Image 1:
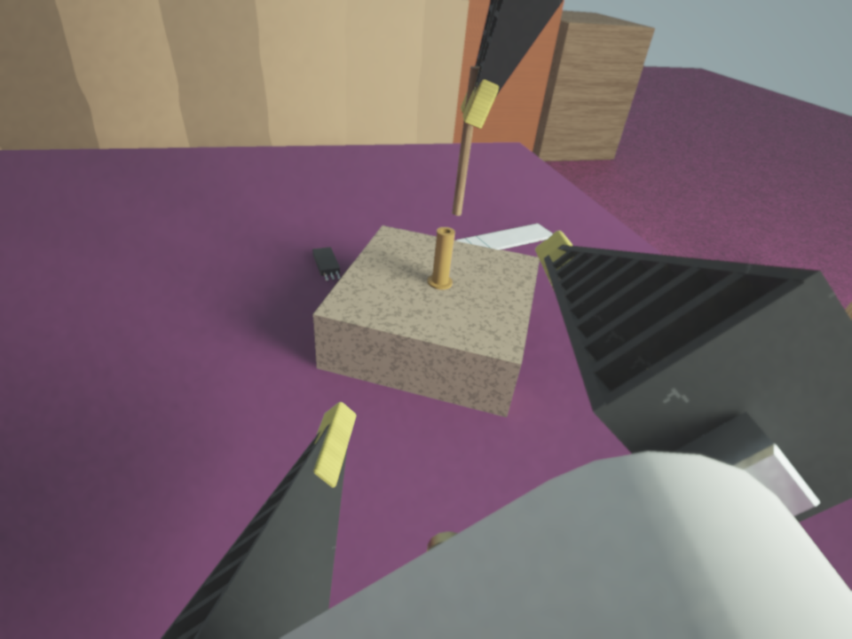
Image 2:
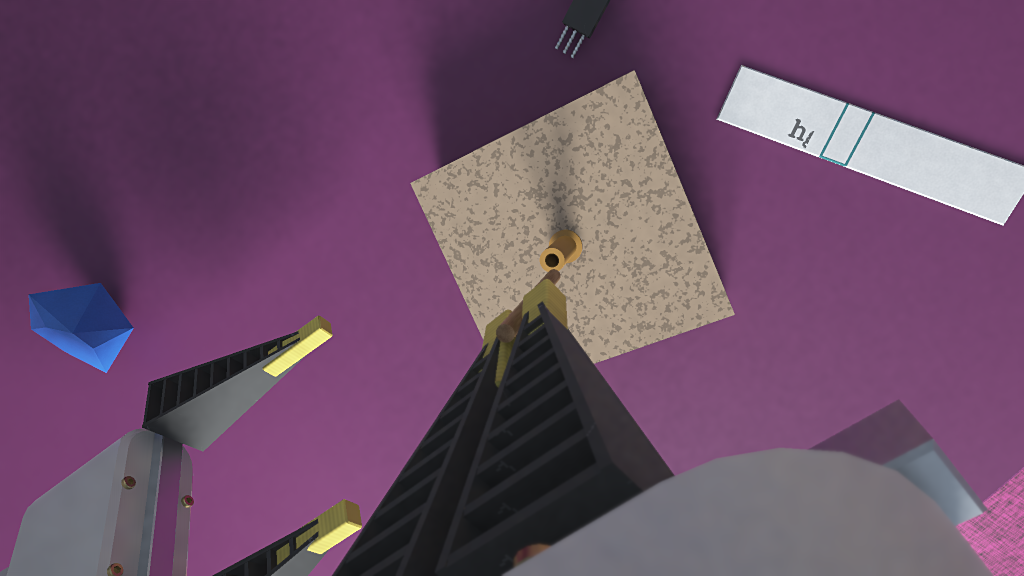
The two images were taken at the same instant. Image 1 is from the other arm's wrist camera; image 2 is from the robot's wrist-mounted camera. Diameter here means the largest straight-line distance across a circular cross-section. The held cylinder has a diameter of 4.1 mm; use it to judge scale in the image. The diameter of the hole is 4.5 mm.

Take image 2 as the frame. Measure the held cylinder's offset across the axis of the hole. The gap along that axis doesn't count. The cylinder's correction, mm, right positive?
-2.3 mm
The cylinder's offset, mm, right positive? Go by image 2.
2.3 mm
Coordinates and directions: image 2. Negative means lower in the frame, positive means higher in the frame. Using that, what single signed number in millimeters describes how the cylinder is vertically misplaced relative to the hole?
-2.9 mm
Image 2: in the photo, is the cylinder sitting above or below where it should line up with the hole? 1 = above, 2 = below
2
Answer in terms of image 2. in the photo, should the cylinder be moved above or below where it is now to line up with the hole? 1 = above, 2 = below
1
